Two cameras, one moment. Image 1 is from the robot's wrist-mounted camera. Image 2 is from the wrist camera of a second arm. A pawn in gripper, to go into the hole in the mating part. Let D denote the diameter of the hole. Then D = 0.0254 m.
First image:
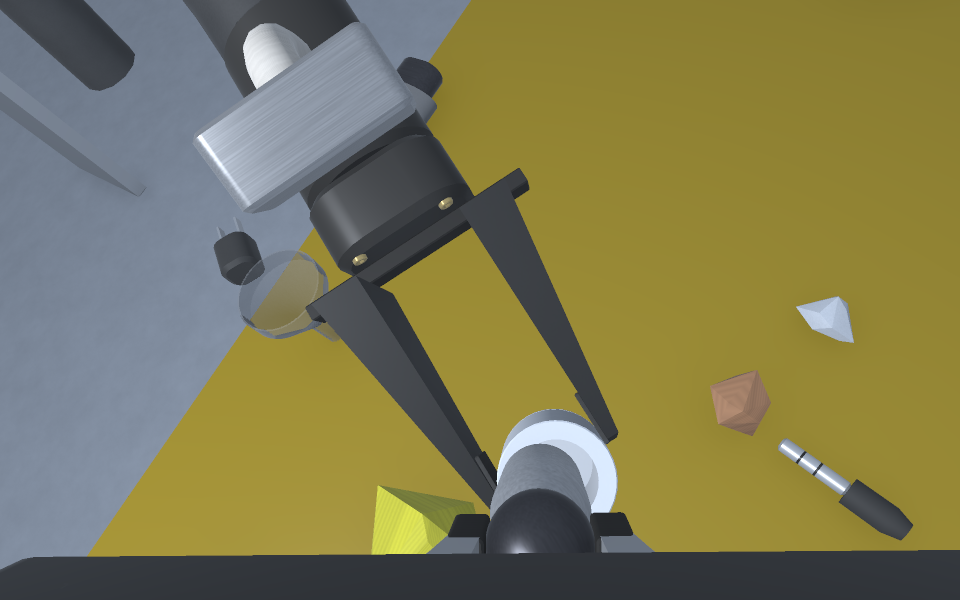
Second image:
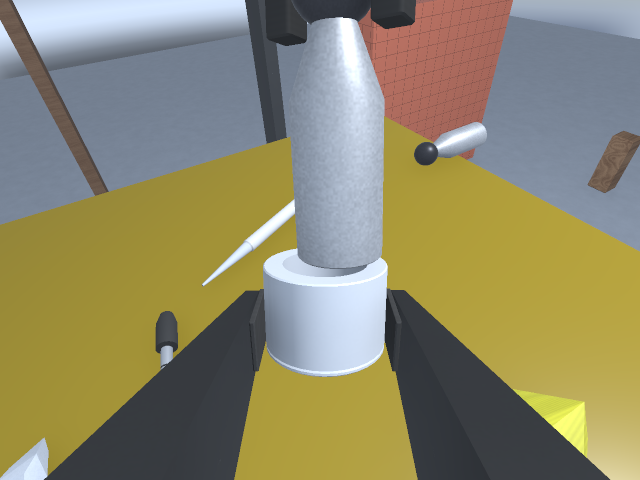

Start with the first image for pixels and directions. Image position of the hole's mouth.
[556, 480]
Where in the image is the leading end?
[541, 484]
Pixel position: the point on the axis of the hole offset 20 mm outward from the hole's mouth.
[558, 498]
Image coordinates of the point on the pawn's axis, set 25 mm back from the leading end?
[540, 501]
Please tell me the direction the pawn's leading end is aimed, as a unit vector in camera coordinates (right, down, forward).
[0.09, 0.10, 0.99]
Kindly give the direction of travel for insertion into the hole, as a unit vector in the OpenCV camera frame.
[0.08, 0.03, 1.00]
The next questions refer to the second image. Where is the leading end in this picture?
[339, 253]
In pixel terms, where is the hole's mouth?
[325, 262]
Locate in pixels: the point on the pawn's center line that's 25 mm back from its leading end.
[337, 166]
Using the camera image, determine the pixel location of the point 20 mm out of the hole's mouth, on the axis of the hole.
[324, 195]
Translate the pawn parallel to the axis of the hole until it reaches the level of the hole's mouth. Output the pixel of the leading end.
[339, 264]
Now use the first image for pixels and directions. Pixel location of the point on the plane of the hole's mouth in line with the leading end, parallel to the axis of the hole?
[541, 481]
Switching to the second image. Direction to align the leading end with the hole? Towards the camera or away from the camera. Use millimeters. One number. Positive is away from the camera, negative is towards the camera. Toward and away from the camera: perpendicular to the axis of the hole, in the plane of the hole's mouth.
2.2
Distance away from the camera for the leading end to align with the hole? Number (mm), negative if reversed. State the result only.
2.2
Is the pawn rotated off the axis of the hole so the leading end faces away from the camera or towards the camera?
away
